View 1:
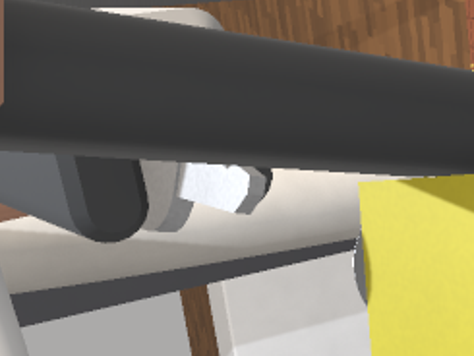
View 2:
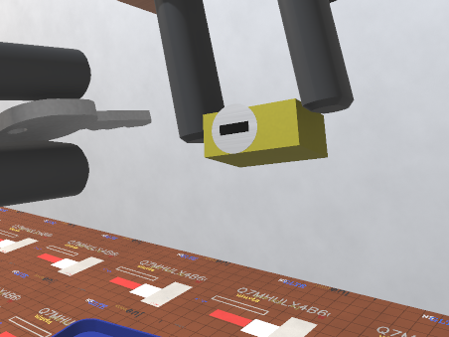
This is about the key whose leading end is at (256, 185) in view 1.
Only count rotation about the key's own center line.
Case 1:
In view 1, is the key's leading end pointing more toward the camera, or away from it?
toward
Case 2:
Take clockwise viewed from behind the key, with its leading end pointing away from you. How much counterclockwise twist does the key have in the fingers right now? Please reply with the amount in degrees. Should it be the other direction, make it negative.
+20
